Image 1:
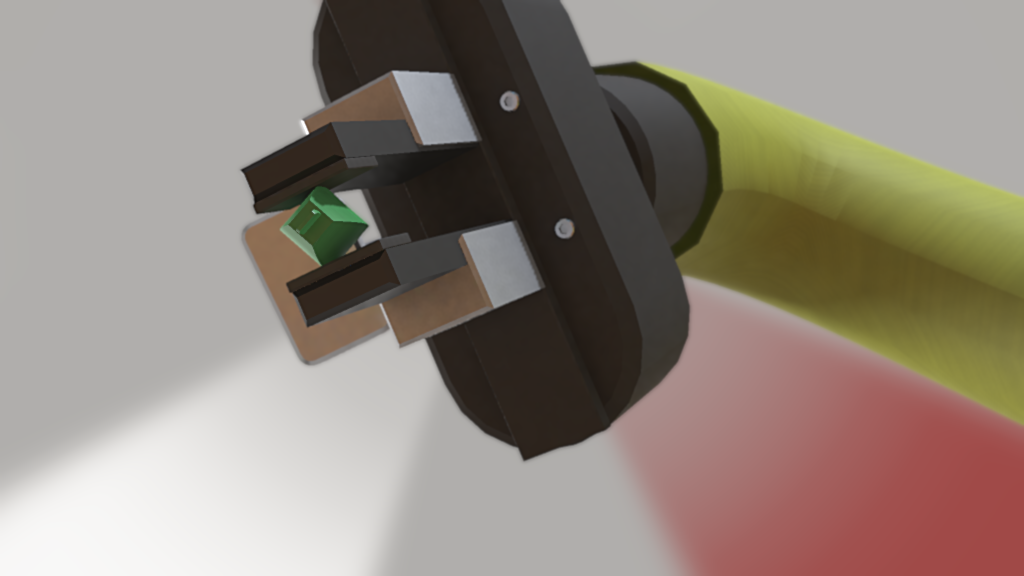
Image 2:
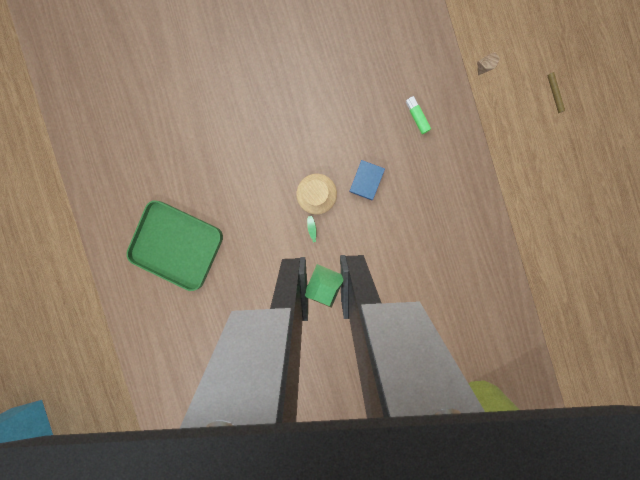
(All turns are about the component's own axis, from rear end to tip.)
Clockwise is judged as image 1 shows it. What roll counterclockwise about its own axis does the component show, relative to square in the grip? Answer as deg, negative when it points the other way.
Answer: +26
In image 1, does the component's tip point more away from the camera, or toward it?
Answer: Toward
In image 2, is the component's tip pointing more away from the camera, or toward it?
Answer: Away
